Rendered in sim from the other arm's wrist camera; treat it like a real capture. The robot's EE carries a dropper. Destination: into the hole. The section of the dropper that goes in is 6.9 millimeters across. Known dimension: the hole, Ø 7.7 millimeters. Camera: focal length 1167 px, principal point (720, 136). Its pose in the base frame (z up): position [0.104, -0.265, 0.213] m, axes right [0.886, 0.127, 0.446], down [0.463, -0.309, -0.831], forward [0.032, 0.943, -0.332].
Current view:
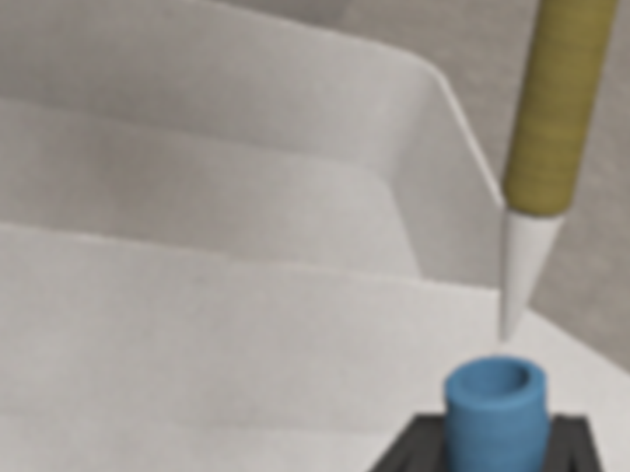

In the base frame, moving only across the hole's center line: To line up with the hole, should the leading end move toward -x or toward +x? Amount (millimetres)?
0 mm
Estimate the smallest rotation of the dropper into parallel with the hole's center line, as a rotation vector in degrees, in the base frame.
[-1, -13, -1]
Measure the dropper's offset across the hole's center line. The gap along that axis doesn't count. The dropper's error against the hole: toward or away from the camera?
Away
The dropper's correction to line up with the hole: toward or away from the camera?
Toward
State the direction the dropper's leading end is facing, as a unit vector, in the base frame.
[0.21, 0.02, -0.98]
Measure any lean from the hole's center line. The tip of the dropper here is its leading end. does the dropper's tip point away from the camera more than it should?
yes
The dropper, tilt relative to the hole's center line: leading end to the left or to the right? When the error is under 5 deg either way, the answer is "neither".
Left
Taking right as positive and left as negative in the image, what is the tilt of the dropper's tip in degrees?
-12°
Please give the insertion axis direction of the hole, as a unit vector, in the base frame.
[0.42, 0.00, -0.91]
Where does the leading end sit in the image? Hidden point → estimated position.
(504, 339)
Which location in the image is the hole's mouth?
(495, 378)
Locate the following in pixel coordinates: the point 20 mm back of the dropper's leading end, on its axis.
(539, 181)
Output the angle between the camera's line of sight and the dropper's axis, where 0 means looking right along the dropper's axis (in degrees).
57 deg
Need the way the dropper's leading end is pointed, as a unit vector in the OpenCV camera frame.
[-0.25, 0.90, 0.35]
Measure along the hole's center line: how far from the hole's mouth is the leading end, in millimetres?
2 mm
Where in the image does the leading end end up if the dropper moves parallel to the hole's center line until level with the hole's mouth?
(505, 358)
